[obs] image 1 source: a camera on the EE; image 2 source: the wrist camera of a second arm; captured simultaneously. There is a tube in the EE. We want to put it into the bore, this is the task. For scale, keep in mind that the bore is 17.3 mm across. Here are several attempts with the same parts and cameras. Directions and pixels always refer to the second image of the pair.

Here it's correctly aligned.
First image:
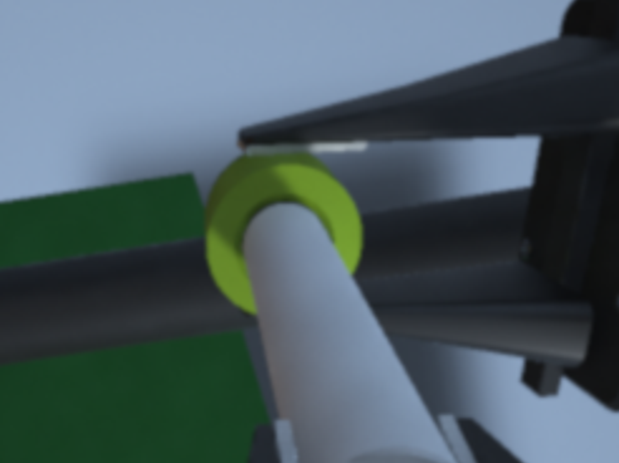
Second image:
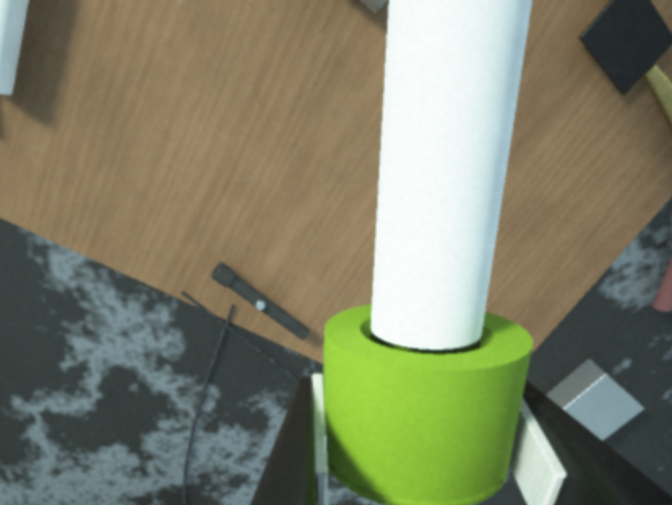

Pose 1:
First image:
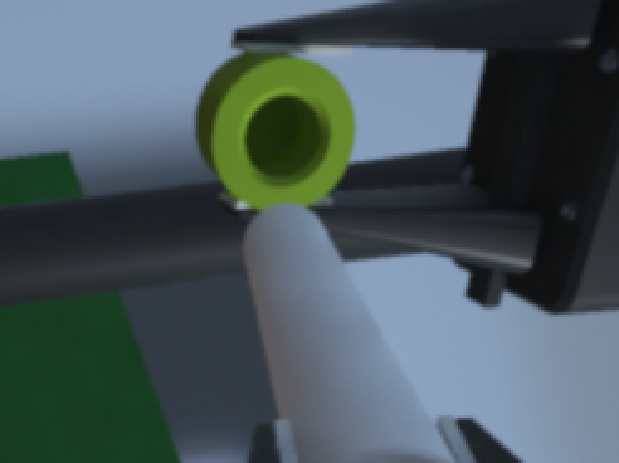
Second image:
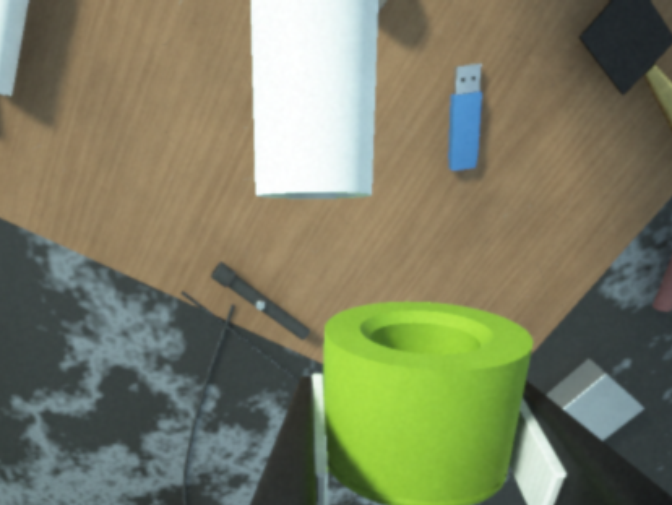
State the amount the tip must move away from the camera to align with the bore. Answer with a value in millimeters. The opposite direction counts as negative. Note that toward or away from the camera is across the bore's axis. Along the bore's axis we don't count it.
-1.3
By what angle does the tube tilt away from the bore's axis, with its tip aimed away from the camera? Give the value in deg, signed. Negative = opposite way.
-9
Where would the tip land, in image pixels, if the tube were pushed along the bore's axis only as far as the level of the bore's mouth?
x=313, y=323

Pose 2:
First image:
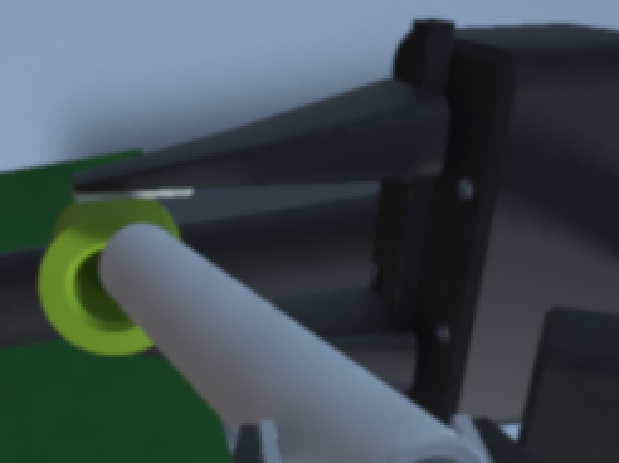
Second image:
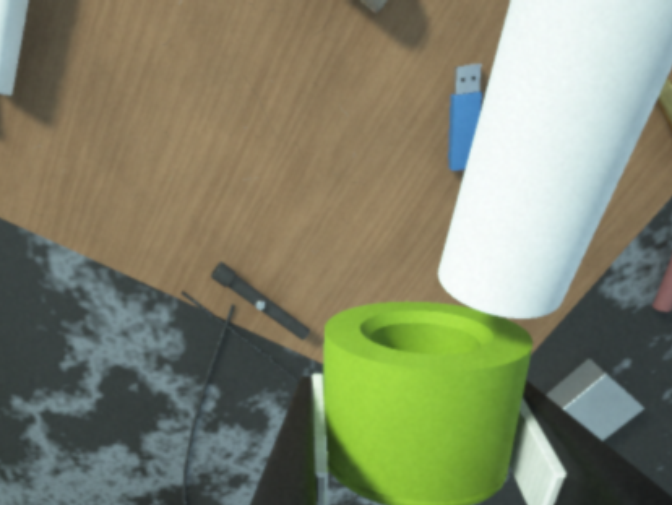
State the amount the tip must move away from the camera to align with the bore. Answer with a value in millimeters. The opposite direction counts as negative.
3.8
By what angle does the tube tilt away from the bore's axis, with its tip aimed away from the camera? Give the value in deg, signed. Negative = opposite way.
16
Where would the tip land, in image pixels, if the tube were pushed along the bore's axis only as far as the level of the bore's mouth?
x=489, y=344

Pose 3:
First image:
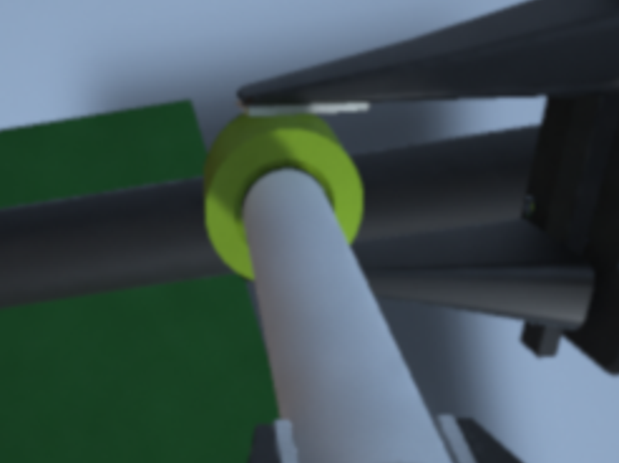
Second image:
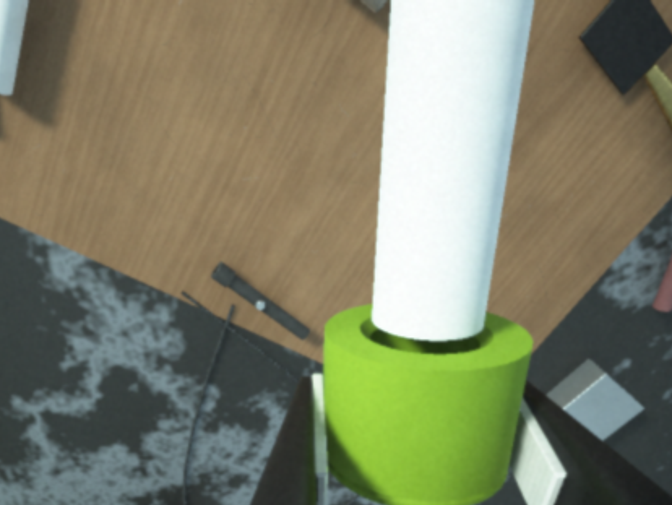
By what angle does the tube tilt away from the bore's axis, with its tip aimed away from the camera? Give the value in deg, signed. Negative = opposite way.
0
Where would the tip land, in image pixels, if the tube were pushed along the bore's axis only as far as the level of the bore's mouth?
x=425, y=330

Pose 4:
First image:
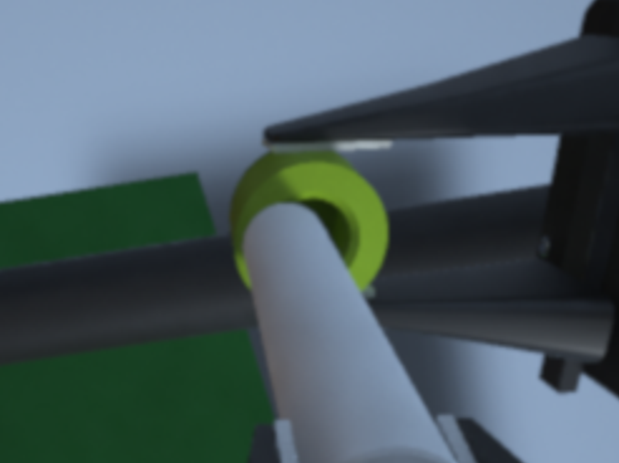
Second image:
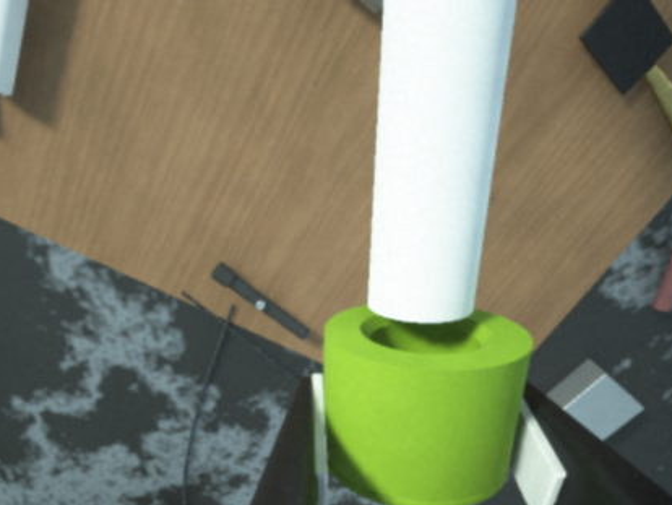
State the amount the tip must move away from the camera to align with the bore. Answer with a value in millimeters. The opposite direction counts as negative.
-5.6
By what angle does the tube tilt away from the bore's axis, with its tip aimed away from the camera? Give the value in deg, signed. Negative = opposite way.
0
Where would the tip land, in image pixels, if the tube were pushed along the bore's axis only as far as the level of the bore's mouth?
x=418, y=318

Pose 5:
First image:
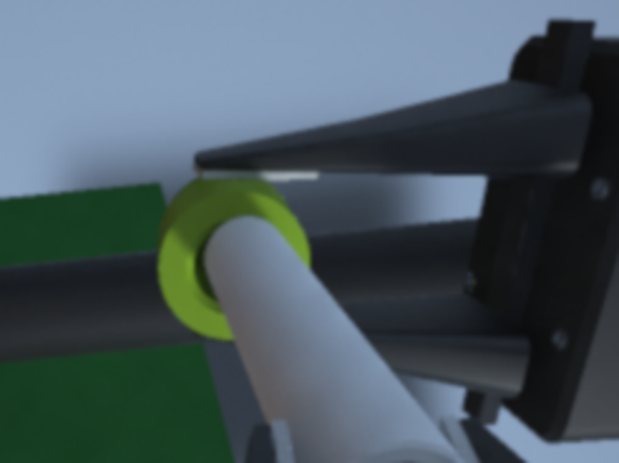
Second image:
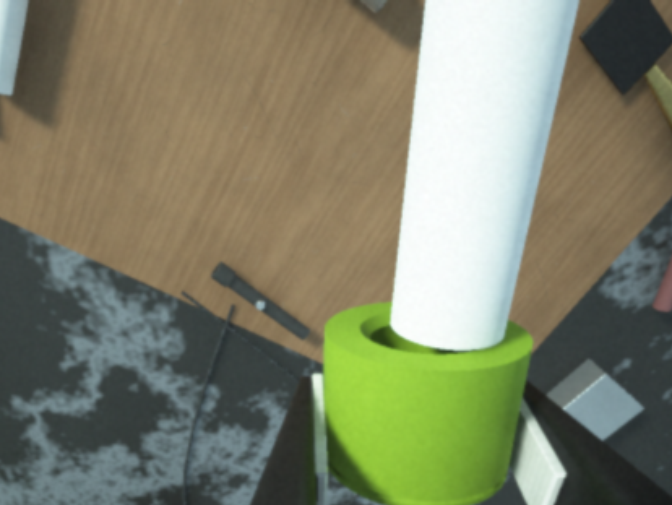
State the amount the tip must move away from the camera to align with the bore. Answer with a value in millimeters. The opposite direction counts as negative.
1.3
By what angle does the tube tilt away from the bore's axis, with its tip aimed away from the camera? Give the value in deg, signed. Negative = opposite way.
3
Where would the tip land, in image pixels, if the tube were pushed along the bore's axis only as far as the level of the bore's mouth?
x=445, y=334
